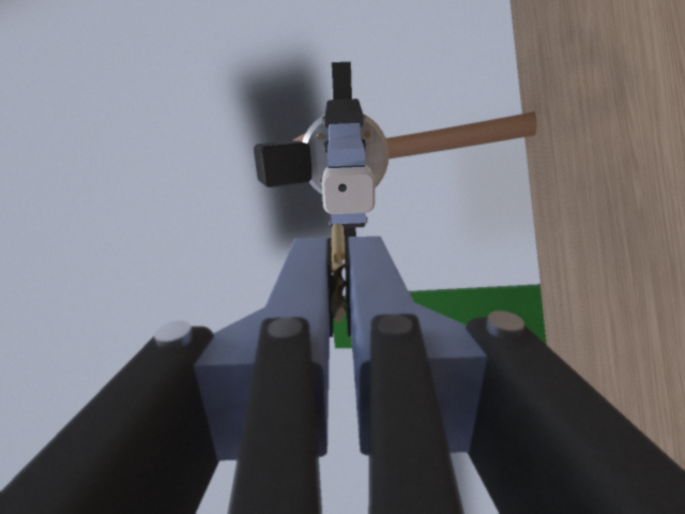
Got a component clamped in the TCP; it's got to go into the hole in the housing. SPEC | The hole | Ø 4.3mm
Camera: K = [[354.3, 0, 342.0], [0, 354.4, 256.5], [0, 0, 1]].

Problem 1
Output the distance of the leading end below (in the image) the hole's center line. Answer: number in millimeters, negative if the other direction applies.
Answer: 0.1
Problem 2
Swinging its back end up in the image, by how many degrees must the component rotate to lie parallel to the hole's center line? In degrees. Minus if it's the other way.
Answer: 1
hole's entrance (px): (342, 187)
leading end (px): (337, 228)
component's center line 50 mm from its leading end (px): (339, 312)
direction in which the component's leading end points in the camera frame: [-0.02, -0.42, 0.91]
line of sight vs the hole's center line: 13°
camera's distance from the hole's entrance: 17.4 cm
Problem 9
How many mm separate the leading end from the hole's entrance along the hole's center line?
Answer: Unclear from nearly end-on: roughly 46 to 64 mm. A side view would settle it.
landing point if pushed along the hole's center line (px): (338, 188)
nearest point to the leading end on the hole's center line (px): (343, 227)
